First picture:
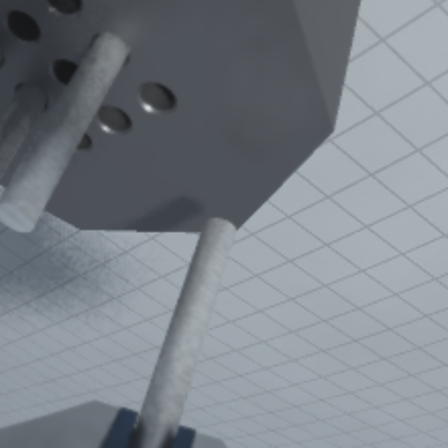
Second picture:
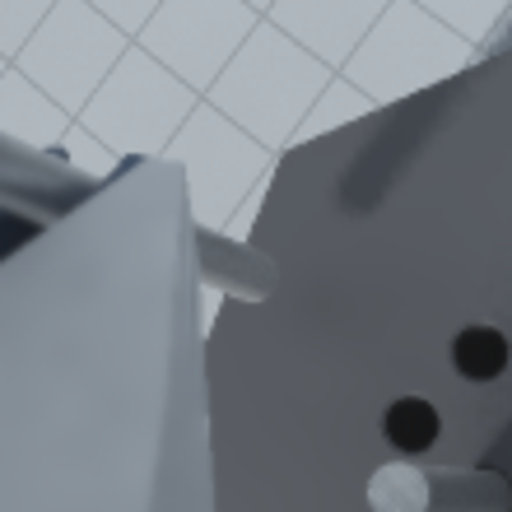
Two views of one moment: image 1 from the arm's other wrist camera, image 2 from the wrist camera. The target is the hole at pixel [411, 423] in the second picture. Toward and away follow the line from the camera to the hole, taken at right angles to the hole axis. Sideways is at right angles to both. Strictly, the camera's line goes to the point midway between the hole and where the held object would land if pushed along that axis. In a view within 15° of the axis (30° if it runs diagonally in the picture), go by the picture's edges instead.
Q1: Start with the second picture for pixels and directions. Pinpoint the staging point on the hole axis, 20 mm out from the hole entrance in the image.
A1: (352, 412)

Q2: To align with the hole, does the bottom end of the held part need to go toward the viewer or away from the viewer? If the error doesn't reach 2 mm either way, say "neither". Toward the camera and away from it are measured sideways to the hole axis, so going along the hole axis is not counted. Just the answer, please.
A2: toward

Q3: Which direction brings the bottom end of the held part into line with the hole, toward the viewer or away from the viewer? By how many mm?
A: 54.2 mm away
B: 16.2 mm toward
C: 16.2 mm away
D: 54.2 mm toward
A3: B

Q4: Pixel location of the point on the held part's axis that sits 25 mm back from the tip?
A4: (152, 235)

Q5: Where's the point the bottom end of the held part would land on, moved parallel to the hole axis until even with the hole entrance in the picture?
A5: (287, 289)

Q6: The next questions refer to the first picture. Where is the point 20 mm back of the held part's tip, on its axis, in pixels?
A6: (183, 343)

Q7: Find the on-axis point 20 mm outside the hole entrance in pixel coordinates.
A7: (108, 201)

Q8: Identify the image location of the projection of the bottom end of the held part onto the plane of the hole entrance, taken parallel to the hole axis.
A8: (236, 179)

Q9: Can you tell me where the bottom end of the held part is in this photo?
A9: (219, 228)

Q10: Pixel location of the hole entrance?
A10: (156, 98)

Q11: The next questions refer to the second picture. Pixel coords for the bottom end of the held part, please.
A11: (254, 276)
